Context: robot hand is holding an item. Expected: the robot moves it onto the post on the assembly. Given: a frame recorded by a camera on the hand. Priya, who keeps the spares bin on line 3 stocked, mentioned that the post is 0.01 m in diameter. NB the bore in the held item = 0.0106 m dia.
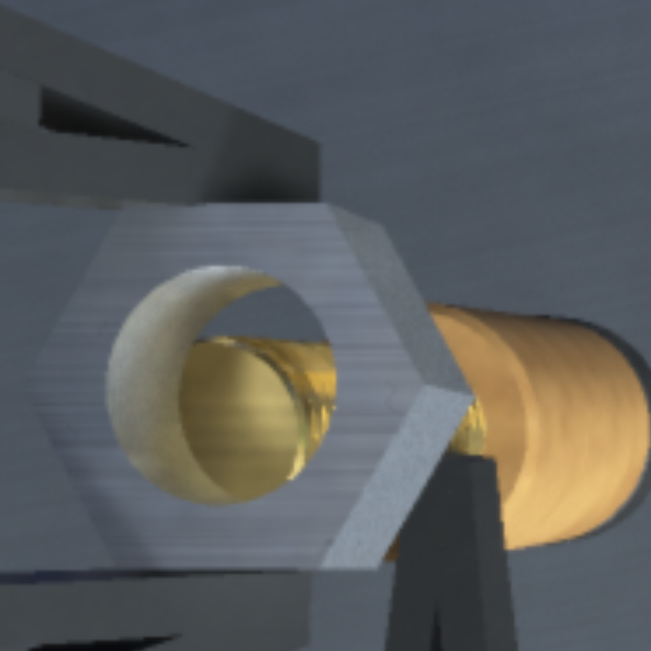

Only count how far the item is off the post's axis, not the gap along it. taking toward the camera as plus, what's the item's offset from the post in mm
+5.0 mm
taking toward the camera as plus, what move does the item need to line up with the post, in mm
-5.0 mm
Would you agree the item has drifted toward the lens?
Yes
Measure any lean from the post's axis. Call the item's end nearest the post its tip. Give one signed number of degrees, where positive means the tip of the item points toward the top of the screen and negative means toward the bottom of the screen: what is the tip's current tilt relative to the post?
-3
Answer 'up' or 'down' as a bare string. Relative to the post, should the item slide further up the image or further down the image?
down
